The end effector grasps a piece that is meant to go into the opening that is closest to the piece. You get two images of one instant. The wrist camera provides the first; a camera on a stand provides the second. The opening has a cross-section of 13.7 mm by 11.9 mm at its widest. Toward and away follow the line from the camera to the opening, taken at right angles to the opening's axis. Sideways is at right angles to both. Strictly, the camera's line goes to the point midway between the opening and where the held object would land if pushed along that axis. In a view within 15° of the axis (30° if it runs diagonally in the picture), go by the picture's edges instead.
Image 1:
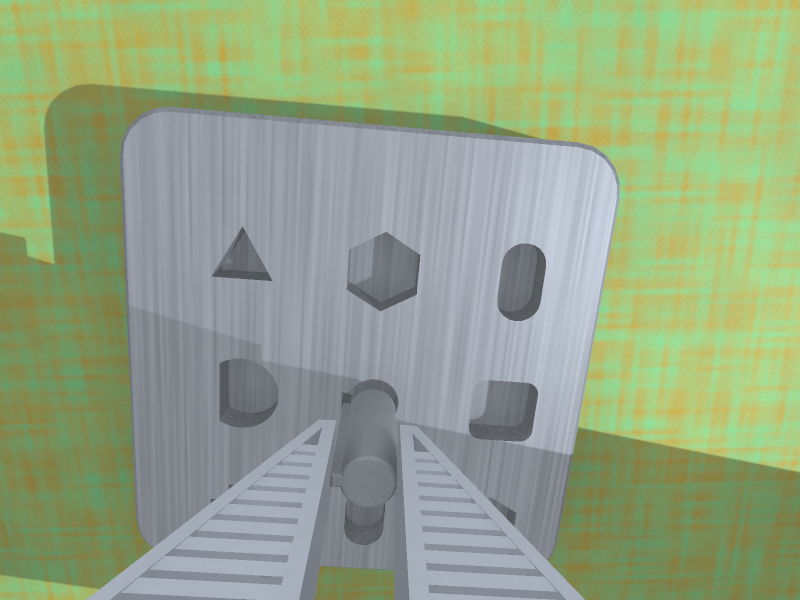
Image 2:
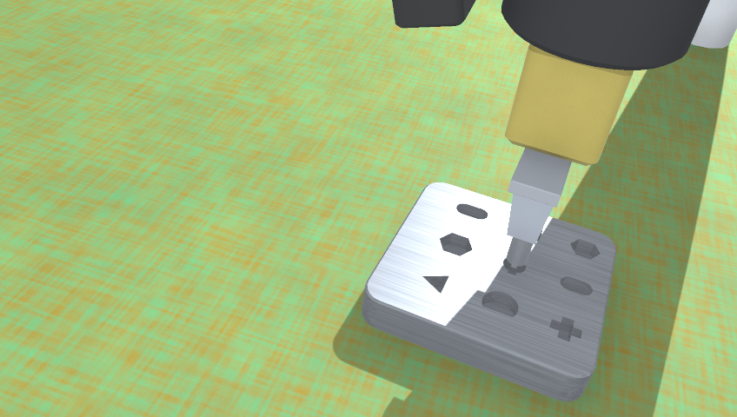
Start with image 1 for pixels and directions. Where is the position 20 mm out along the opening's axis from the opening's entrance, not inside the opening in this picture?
[370, 443]

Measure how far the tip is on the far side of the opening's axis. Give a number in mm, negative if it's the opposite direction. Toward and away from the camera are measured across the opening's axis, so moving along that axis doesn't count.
0.1

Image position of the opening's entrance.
[373, 402]

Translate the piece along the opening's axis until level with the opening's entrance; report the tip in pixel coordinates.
[373, 402]

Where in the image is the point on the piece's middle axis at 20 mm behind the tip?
[370, 452]

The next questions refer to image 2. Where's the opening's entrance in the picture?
[514, 264]

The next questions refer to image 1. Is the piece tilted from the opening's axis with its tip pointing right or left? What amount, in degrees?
0 degrees

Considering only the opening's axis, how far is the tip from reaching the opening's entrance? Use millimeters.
3.6 mm

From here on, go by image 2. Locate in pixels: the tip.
[516, 259]

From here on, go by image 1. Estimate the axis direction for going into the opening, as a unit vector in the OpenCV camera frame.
[-0.02, -0.26, 0.96]

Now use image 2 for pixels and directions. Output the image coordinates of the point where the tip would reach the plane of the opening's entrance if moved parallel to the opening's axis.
[514, 264]

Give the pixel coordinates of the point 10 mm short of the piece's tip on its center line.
[520, 245]

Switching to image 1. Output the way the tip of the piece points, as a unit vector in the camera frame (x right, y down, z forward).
[-0.02, -0.26, 0.96]

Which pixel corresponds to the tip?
[372, 409]

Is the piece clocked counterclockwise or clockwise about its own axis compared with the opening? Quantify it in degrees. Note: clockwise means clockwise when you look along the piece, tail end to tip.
0 degrees

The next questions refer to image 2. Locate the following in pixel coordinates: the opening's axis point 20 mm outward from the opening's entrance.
[523, 236]
